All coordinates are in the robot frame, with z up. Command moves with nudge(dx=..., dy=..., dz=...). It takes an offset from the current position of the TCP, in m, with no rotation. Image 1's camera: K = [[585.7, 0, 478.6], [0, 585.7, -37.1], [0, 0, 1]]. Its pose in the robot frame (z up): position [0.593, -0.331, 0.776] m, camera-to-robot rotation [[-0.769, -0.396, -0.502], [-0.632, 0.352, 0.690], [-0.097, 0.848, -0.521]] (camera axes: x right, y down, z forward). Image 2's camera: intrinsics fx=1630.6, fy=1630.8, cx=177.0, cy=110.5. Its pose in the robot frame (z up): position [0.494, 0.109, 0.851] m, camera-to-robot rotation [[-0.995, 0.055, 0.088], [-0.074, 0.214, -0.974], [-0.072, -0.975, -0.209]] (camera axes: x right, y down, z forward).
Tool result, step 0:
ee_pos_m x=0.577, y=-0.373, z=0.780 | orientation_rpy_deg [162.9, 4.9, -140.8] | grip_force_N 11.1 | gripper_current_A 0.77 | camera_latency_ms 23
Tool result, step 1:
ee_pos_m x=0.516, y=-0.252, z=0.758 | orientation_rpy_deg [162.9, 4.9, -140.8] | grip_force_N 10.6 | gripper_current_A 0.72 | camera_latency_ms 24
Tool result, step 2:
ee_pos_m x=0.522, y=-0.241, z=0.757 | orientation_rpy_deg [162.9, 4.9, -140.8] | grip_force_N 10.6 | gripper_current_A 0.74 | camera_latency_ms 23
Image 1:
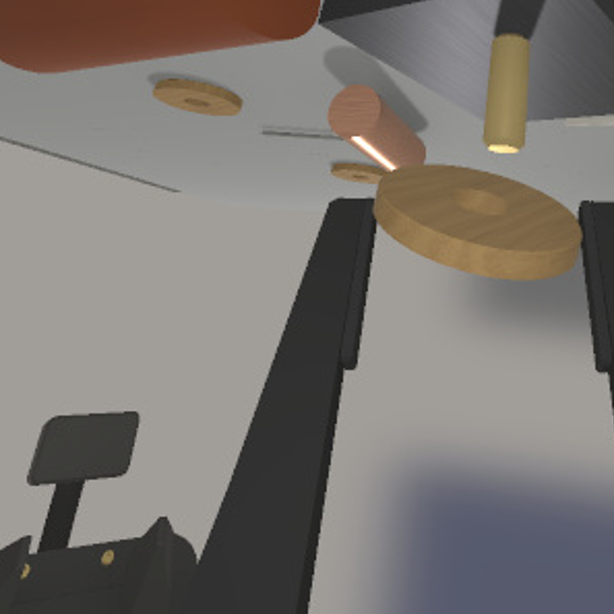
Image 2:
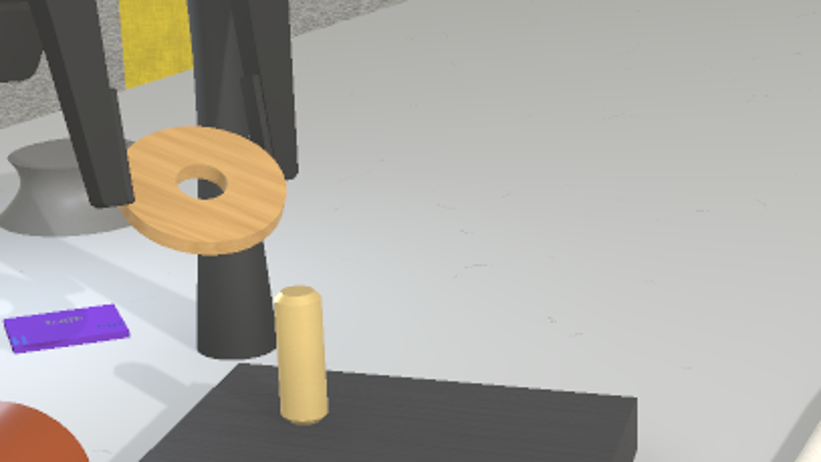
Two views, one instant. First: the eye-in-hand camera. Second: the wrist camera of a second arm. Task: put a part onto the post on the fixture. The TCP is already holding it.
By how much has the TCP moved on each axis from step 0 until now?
x=-0.055, y=0.132, z=-0.023

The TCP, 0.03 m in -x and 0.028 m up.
nudge(dx=-0.030, dy=0.000, dz=0.028)
